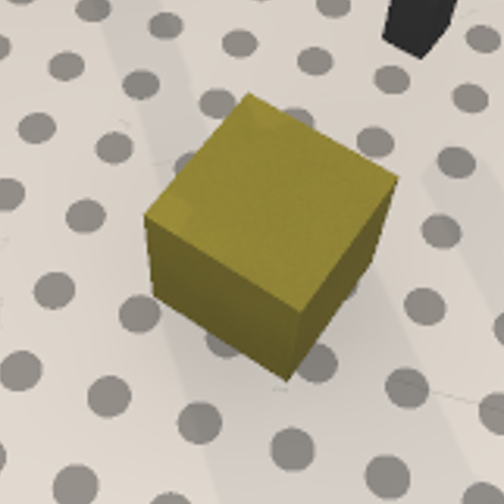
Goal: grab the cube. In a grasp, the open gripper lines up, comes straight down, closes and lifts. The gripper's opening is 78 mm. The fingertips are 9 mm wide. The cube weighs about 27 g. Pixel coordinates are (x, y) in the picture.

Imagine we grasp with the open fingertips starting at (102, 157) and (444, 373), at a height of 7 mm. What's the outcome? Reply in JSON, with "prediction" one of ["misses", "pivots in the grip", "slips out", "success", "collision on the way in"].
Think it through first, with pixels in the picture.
Way in: clear.
The fingers overlap it by 24 mm from their tips.
Width at the pads: 30 mm
Once gripped, the pads press on it head-on.
Weight: about 27 g
Center of mass: (268, 240), 0 mm horizontally from the middle of where it's gripped
The pads can hold that.
Answer: {"prediction": "success"}
